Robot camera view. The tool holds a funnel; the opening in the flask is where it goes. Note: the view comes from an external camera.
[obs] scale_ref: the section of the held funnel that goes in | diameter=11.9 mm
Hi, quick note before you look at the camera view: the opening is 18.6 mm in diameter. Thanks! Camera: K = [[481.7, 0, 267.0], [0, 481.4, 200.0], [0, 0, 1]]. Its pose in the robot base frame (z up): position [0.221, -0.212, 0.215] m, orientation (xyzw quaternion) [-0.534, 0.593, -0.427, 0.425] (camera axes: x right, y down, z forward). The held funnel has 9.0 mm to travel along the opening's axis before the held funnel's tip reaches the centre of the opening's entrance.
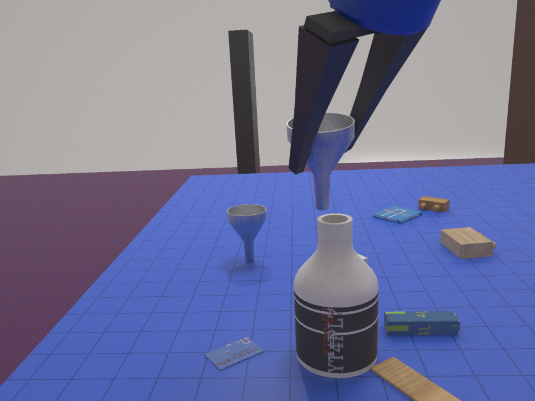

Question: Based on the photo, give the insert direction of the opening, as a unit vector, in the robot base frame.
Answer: [0.00, 0.00, -1.00]
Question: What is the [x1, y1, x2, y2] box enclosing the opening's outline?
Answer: [321, 214, 348, 223]
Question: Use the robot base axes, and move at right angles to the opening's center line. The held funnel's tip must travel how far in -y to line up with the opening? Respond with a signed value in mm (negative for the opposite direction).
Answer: 8.6
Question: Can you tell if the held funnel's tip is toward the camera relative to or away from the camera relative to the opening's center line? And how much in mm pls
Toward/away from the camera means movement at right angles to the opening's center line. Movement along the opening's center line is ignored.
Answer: Can't tell exactly from this view: somewhere between 10.0 mm toward and 0.0 mm. A closer look or another angle would help.
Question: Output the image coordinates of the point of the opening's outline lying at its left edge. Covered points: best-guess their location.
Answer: (321, 218)
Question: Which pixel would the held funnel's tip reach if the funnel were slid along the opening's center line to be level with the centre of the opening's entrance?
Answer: (322, 219)
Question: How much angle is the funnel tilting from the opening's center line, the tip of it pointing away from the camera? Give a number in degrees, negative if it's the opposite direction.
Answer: 10
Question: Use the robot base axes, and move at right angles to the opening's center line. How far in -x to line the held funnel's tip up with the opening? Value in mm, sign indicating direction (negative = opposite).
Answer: -0.2
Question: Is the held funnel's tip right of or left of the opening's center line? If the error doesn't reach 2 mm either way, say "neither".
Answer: Left
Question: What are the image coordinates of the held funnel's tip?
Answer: (322, 207)
